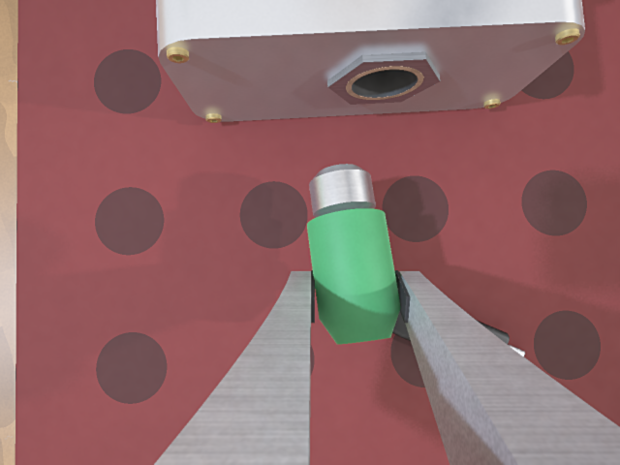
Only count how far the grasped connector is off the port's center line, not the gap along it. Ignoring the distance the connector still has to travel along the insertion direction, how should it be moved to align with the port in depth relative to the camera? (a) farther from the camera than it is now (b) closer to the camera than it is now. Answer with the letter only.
b

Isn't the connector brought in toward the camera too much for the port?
No

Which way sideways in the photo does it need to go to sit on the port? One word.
right

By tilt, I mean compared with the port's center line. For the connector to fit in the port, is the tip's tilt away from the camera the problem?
Yes

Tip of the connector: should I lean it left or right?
Right.

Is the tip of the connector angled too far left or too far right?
Too far left

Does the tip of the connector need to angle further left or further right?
Further right
